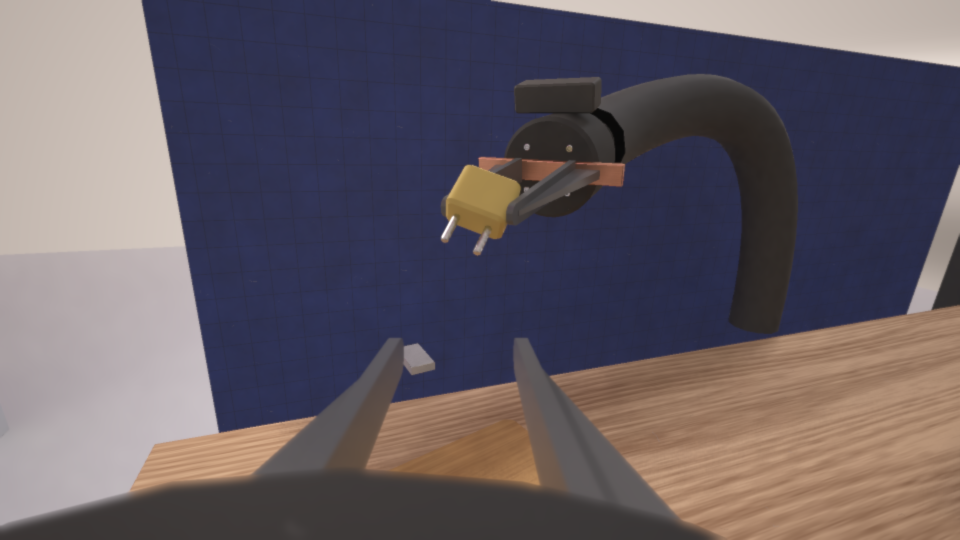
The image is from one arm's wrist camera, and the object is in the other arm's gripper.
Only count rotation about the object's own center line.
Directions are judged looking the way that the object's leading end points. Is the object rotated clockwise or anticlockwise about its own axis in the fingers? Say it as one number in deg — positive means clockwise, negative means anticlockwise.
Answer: -22

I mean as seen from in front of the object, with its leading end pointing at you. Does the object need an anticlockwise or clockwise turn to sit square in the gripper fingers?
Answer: Anticlockwise
